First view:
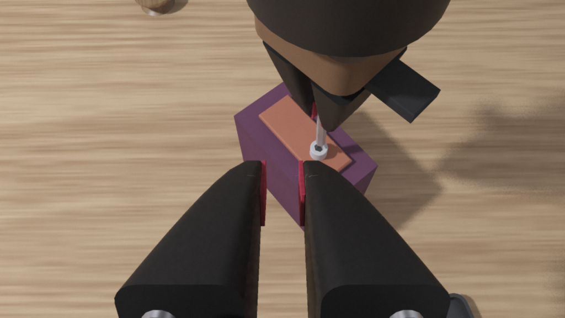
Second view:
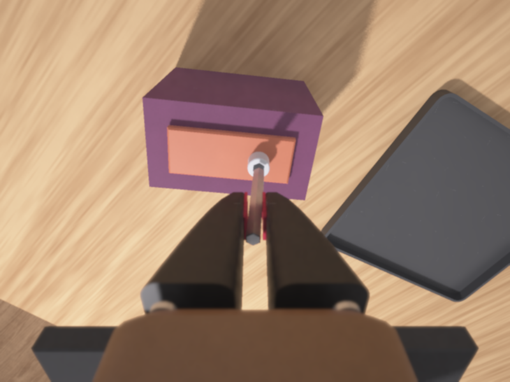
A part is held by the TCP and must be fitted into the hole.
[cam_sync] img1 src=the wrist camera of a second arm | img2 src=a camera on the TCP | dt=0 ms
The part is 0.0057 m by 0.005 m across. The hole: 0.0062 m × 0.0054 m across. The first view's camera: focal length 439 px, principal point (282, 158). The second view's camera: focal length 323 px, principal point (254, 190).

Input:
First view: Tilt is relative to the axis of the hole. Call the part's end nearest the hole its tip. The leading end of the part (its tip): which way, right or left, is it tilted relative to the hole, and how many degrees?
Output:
Right, 2°
